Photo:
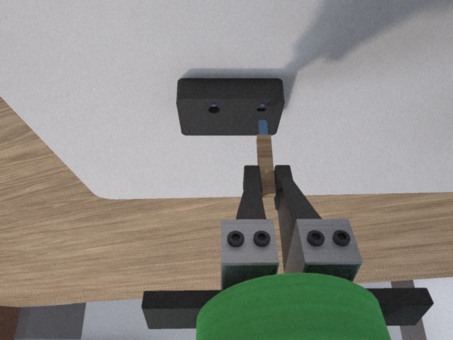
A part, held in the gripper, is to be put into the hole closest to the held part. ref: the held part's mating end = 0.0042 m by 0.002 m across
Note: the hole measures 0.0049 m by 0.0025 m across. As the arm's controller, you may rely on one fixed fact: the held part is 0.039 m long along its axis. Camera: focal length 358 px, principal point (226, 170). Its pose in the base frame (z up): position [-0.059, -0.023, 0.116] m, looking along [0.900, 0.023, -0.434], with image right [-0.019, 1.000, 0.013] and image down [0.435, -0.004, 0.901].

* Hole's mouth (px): (261, 109)
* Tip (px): (262, 121)
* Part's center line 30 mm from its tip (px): (266, 177)
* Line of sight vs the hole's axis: 55 deg
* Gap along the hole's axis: 6.7 mm
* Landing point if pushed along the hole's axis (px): (261, 109)
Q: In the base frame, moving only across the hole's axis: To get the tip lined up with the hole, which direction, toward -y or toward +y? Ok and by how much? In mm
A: 0.0 mm
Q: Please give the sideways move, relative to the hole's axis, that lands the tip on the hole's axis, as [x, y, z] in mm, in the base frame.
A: [0.2, 0.0, 0.0]
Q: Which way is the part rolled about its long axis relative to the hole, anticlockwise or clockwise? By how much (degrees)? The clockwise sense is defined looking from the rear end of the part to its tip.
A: Hard to tell from this view: probably between 35 deg clockwise and 12 deg anticlockwise. A closer look or another angle would help.
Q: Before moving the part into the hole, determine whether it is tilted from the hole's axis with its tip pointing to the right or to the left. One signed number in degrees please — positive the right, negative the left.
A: 0
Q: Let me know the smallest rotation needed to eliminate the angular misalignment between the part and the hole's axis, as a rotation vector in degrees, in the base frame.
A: [0, 0, 0]
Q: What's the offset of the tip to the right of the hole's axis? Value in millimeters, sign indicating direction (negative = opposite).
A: 0.0
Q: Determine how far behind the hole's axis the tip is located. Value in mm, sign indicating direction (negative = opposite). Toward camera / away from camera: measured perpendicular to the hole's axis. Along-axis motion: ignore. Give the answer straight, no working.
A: -0.2
